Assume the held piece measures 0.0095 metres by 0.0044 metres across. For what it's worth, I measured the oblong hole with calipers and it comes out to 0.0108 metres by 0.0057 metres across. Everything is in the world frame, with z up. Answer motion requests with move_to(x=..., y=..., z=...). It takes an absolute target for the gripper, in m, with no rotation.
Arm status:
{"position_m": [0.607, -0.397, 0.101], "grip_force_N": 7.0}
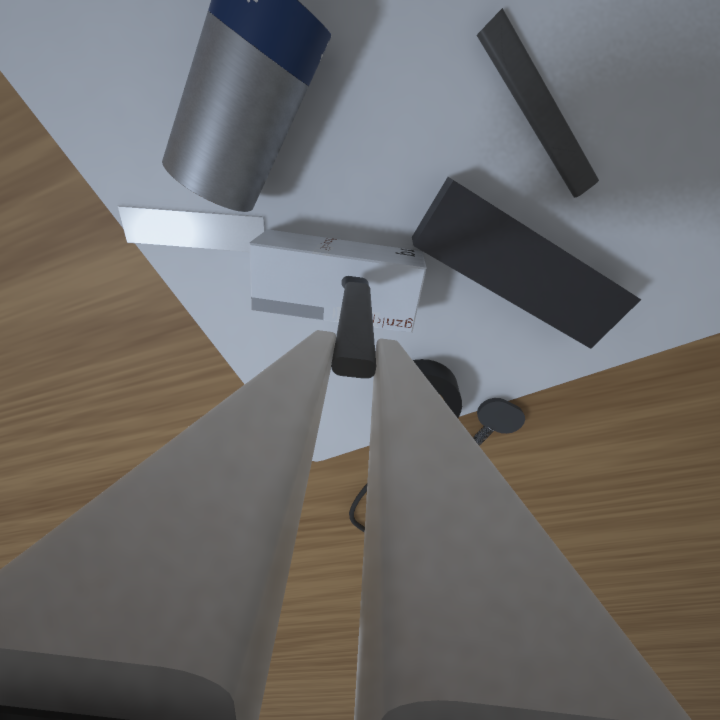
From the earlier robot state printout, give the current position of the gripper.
[0.607, -0.397, 0.101]
